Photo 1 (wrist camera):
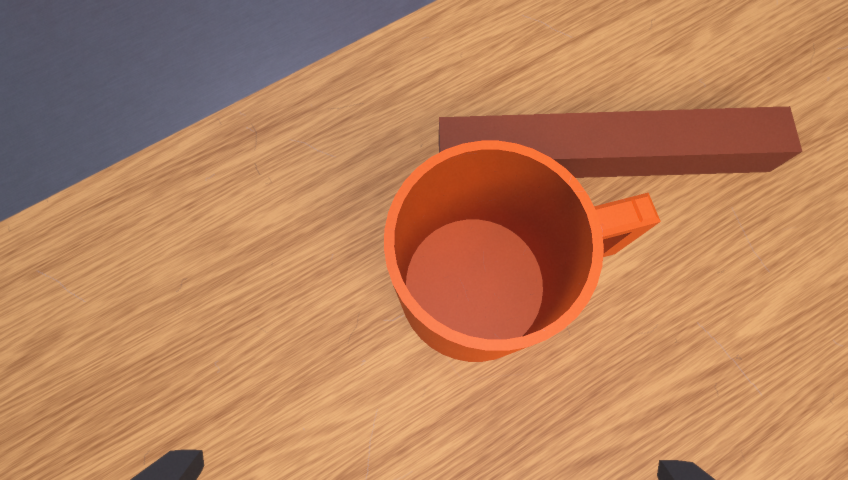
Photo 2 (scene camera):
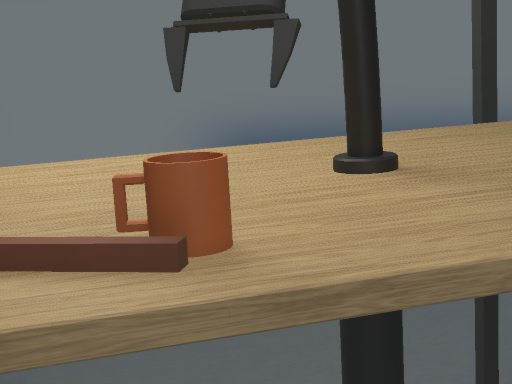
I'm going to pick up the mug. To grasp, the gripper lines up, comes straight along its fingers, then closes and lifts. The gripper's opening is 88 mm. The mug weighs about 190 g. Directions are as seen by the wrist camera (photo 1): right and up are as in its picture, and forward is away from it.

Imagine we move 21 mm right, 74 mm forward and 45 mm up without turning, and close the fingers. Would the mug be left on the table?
No
